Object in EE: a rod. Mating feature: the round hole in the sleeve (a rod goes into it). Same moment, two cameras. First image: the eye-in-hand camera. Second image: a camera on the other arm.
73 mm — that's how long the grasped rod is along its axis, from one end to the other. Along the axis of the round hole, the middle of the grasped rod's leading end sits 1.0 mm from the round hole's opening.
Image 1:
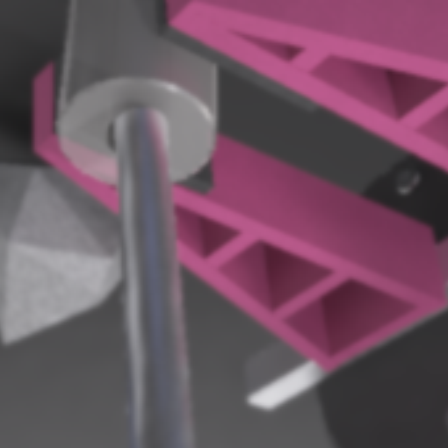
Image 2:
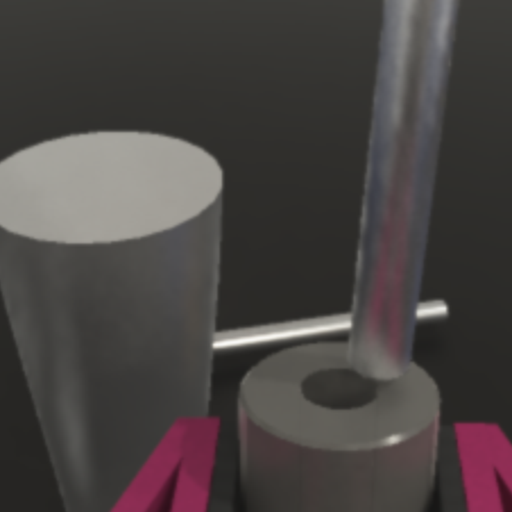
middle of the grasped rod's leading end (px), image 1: (140, 120)
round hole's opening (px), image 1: (136, 138)
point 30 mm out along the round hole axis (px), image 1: (122, 367)
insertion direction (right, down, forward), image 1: [0.03, -0.80, 0.60]
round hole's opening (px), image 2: (339, 388)
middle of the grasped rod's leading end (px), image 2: (377, 368)
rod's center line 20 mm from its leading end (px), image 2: (402, 164)
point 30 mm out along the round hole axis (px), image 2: (350, 53)
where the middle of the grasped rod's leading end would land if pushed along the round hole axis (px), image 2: (377, 378)
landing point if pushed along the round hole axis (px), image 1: (140, 113)

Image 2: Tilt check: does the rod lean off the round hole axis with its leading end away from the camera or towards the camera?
away

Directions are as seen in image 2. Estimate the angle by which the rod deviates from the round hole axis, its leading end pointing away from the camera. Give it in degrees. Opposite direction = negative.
4

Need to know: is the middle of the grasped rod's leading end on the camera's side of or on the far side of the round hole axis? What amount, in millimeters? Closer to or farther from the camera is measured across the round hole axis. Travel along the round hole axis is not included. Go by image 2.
far side, 2 mm

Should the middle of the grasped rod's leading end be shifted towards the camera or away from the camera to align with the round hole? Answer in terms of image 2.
towards

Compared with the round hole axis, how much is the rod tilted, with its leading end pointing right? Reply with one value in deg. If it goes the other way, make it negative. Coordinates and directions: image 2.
-3

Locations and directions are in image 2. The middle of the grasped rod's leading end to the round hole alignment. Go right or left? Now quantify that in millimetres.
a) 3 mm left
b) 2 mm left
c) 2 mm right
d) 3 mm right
a

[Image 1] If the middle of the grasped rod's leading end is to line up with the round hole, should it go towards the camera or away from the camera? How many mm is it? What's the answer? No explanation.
away, 4 mm

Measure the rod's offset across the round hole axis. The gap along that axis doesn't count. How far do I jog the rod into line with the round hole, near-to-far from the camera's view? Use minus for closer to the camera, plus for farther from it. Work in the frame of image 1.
+4 mm
